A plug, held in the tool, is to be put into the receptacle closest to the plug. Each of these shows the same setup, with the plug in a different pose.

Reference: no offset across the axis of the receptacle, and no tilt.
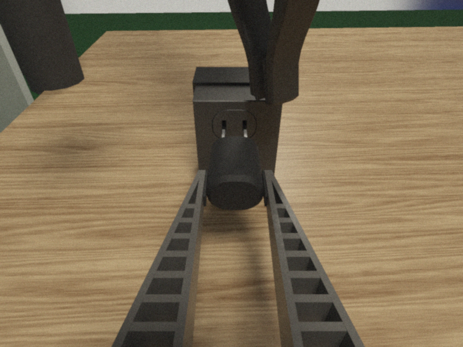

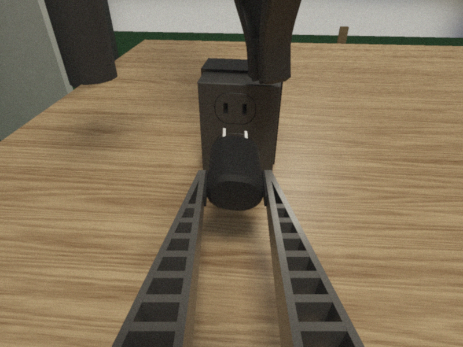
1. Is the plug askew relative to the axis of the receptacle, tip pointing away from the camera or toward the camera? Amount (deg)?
Toward, 2 deg

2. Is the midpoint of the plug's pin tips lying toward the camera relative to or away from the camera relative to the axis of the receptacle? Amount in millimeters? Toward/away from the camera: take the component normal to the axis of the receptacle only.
Away, 3.0 mm

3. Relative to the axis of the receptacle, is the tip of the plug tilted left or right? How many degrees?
Left, 8 deg
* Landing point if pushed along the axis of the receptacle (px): (239, 114)

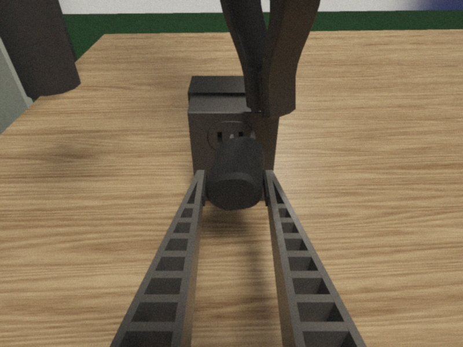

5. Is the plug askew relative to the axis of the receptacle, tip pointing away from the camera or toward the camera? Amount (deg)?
Away, 3 deg

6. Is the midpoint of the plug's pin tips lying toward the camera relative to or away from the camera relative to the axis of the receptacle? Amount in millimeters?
Toward, 1.1 mm

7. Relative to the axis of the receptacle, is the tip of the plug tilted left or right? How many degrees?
Right, 7 deg
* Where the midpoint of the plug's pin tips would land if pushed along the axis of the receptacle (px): (243, 135)

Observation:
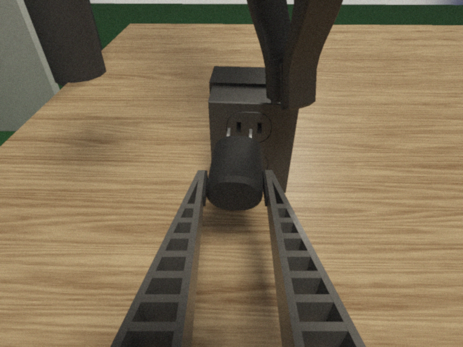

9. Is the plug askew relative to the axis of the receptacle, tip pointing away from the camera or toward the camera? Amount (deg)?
0 deg

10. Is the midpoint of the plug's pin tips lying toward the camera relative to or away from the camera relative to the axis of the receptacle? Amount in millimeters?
Toward, 1.0 mm

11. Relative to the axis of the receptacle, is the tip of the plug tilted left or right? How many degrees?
0 deg
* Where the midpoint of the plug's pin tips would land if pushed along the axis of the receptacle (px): (240, 126)
